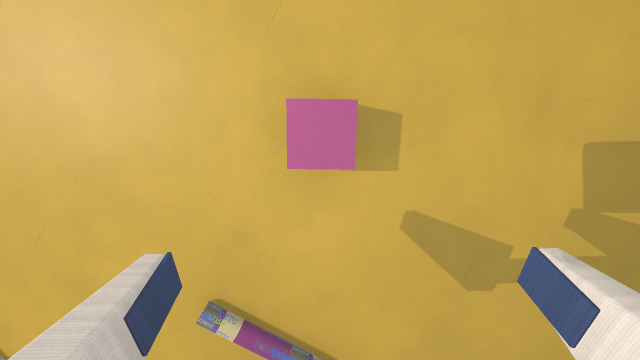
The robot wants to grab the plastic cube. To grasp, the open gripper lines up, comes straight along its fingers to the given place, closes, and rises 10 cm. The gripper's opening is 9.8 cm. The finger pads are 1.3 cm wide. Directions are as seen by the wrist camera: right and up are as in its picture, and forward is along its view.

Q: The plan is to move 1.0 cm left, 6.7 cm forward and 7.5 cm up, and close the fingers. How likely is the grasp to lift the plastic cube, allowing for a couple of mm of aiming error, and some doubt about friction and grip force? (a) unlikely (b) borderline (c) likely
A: b

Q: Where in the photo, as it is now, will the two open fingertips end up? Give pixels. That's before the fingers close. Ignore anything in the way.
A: (222, 83) and (411, 82)

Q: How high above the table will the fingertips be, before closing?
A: 2.9 cm
